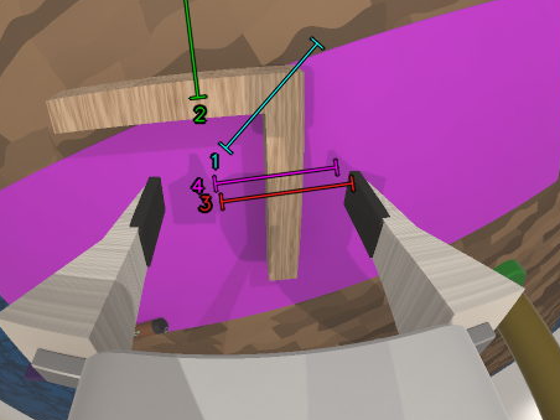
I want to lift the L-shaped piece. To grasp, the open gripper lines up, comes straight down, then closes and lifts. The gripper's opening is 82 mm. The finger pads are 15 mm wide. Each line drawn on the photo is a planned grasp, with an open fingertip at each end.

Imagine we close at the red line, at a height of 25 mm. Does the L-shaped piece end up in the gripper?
No
